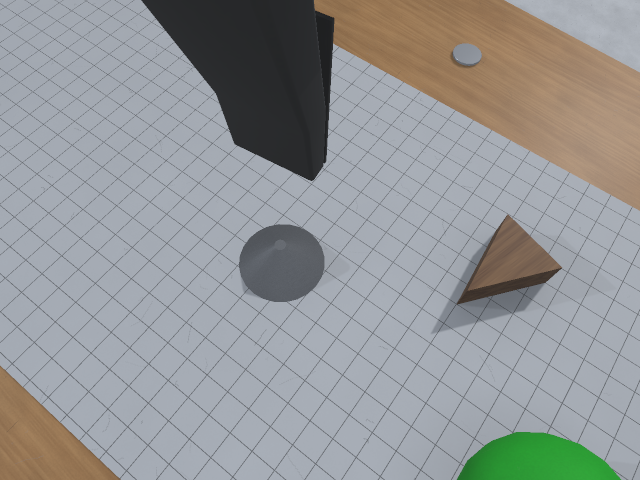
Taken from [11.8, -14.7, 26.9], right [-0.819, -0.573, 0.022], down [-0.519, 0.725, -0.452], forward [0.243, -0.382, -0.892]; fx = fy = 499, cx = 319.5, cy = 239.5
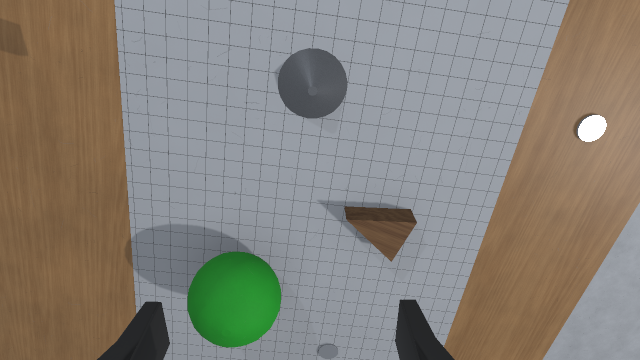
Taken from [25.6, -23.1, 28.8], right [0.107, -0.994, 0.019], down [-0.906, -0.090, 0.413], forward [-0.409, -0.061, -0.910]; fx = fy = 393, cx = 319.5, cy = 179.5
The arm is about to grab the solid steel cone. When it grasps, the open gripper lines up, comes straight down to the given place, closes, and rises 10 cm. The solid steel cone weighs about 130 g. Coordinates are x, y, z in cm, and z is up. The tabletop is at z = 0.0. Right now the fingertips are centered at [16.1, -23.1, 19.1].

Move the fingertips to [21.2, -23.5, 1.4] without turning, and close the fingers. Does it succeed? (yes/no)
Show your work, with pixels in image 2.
Open fingertips: [255, 73] and [365, 73]
Their height above the table: 1.4 cm
Way in: clear.
The fingers overlap it by 0.8 cm from their tips.
They meet a corner or a slope.
That's too steep for friction to hold.
Answer: no

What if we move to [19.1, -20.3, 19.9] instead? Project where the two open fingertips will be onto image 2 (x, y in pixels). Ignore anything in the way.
[44, 253] and [323, 251]

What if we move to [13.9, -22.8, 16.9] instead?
[179, 323] and [368, 321]
